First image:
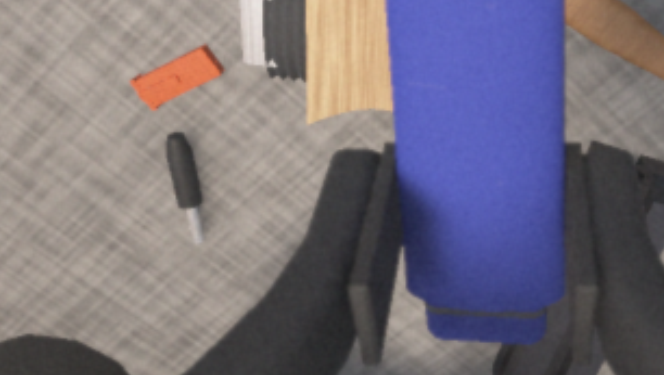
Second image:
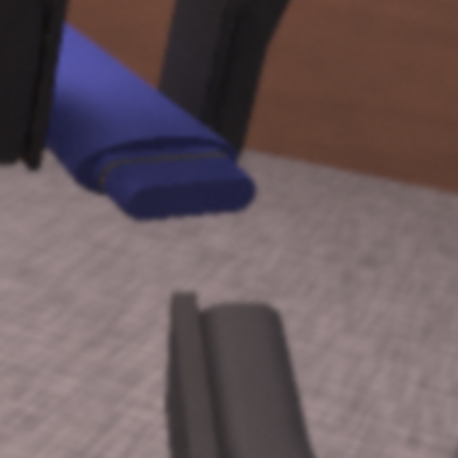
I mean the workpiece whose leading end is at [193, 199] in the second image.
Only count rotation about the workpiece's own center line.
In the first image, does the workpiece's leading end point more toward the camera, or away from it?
away
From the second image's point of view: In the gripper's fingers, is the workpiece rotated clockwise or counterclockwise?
counterclockwise
